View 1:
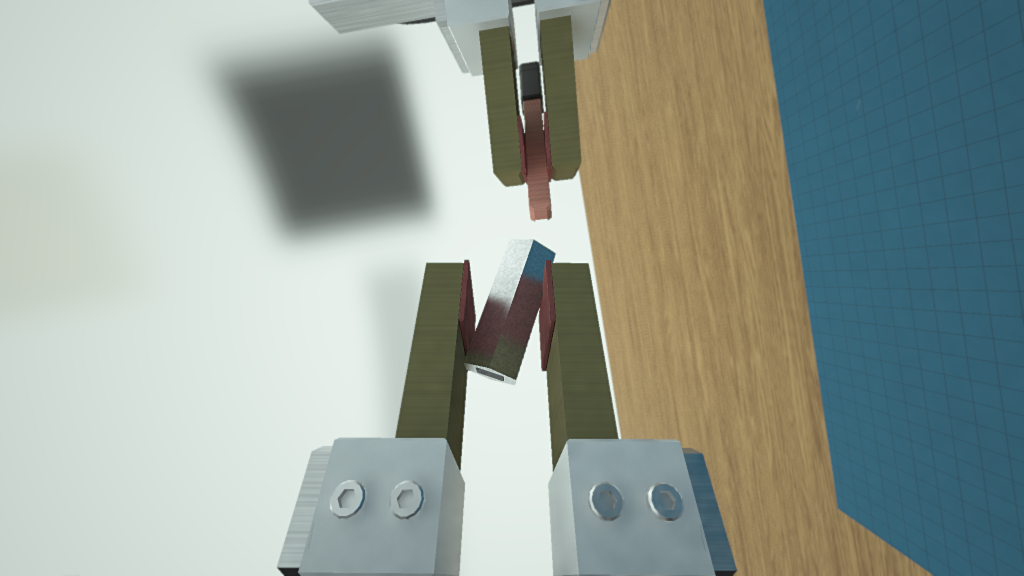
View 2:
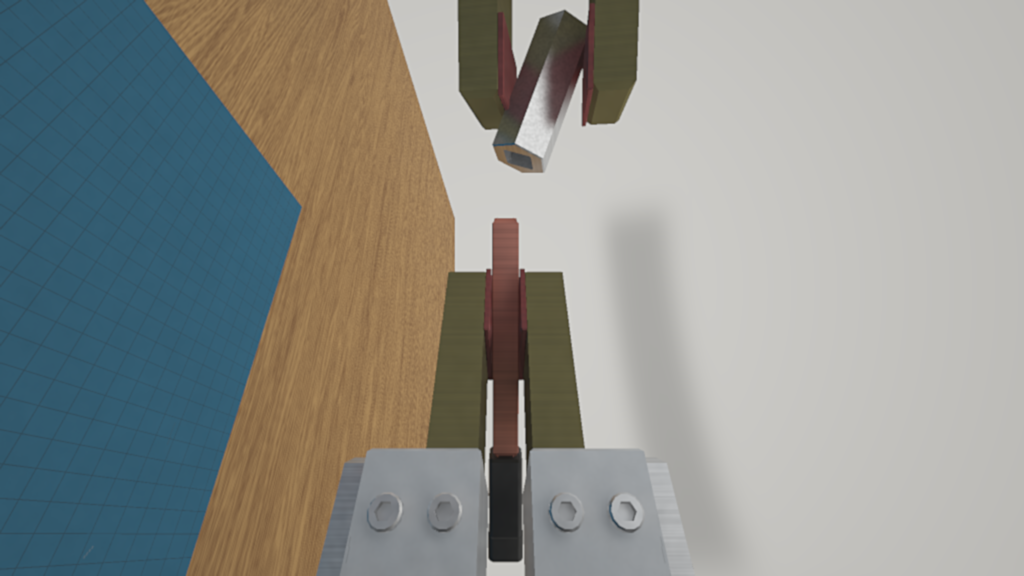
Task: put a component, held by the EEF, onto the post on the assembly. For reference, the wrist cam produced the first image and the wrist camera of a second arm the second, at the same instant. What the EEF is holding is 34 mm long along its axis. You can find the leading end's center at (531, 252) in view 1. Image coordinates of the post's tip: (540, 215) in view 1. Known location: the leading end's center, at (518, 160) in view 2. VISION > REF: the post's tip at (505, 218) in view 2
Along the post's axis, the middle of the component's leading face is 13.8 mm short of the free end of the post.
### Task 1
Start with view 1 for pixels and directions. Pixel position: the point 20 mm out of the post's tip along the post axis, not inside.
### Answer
(545, 270)
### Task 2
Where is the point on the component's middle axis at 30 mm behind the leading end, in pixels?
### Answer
(495, 359)
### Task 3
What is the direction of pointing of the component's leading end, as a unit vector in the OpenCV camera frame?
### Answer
[0.31, -0.87, 0.38]
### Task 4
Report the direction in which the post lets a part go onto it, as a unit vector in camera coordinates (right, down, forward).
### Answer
[0.00, -0.82, 0.58]
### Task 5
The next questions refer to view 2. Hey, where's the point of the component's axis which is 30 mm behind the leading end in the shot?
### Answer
(560, 48)
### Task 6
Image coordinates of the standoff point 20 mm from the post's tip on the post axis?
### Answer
(505, 133)
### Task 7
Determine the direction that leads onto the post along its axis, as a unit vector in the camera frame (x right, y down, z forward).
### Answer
[0.00, 1.00, 0.06]
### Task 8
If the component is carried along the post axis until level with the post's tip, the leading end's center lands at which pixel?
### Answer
(518, 218)
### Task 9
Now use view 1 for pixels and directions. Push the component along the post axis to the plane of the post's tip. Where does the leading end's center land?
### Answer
(529, 215)
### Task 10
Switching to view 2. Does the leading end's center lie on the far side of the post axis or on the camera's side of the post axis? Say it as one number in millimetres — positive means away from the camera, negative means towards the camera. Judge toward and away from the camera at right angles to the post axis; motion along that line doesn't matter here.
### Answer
-0.2
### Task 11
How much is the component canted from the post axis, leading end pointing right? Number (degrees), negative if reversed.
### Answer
-20
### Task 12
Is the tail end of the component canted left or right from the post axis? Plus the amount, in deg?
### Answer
Right, 20 degrees
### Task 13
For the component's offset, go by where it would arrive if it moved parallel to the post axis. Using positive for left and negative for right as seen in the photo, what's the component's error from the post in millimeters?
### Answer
-3.1 mm
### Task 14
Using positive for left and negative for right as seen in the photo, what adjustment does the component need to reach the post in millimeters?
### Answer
+3.1 mm
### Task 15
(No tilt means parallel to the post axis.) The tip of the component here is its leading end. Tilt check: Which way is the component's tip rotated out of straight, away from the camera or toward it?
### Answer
The tip is rotated 9° toward the camera.
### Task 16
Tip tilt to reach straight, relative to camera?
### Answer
9° away from the camera.
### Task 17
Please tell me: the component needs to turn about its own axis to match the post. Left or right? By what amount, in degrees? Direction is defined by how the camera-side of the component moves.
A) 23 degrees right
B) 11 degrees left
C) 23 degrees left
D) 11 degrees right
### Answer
D
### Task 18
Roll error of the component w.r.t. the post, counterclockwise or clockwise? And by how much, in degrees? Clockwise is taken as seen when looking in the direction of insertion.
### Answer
Clockwise, 11 degrees
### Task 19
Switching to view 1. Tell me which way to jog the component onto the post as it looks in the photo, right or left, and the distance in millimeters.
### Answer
Right, 3.1 millimeters
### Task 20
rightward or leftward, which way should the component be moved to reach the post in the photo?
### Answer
rightward
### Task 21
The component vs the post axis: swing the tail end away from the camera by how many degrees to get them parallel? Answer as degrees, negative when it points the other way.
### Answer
-10
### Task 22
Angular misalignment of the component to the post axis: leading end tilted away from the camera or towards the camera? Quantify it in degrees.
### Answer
Towards, 10 degrees
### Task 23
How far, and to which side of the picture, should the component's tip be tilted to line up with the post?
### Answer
19° to the left
